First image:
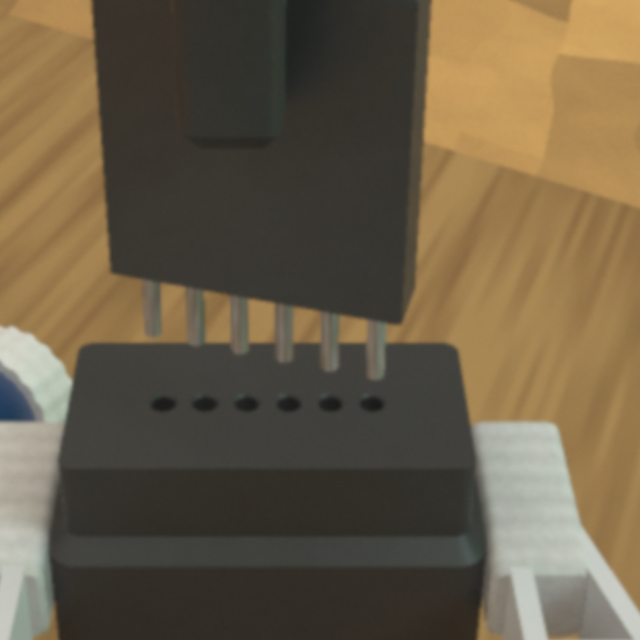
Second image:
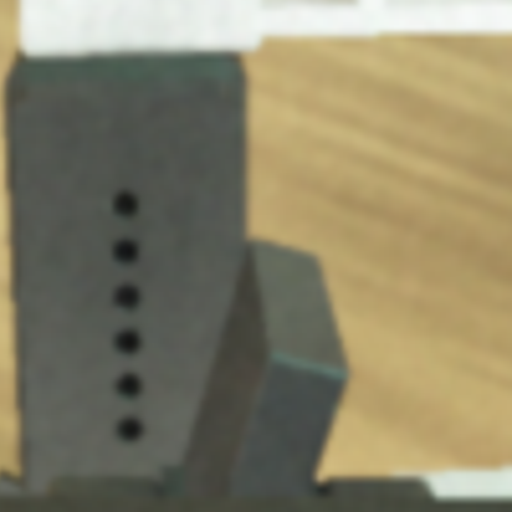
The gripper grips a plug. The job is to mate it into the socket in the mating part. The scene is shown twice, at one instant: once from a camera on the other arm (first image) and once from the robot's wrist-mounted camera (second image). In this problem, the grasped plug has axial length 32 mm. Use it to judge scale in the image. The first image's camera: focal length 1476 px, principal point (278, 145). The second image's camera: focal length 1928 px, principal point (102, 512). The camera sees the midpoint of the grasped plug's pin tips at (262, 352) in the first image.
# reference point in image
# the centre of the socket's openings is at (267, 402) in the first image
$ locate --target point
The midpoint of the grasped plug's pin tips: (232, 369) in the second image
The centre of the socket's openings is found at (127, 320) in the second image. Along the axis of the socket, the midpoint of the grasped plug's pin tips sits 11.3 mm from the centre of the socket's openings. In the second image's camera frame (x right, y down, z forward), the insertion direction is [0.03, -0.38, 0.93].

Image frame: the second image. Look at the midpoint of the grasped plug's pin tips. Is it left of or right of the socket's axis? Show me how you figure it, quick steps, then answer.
Tip at (232, 369), socket at (127, 320)
Gap along the axis ≈ 11.3 mm
Pushed straight in, it lands at (228, 323)
Its miss has a component of 100.7 px right
Scale that way ≈ 13.3 px/mm
Offset = 100.7 / 13.3 = 7.6 mm
=> Right
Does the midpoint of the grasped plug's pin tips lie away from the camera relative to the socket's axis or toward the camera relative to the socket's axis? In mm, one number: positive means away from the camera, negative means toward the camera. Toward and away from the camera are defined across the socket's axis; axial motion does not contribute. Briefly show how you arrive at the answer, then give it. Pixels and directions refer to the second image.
The second image: tip at (232, 369), socket at (127, 320)
The first image: tip at (262, 352), socket at (267, 402)
Let g be the gap along the axis, d the offset away from the second image's camera, and s the offset to the right in the second image
s ≈ 7.6 mm
In the second image it looks 2.9 mm out along the axis: 0.29 g + 0.95 d - 0.09 s = 2.9
In the first image it looks 3.7 mm out along the axis: 0.76 g - 0.65 s = 3.7
Solving: g = 11.4 mm, d = 0.3 mm
=> 0.3
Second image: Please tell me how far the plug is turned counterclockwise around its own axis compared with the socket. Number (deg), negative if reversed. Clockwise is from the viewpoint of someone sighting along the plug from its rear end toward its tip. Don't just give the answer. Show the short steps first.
Across its tip, its midline runs from (226, 368) to (239, 371)
Matched to the socket, that would run from (225, 370) to (239, 369)
So it's rolled about 17° clockwise
=> -17
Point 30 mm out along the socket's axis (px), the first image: (266, 86)
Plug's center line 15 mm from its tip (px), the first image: (260, 183)
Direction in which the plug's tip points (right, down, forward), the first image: [0.00, 0.86, 0.51]
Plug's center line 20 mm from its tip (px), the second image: (243, 472)
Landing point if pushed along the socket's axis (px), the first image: (262, 465)
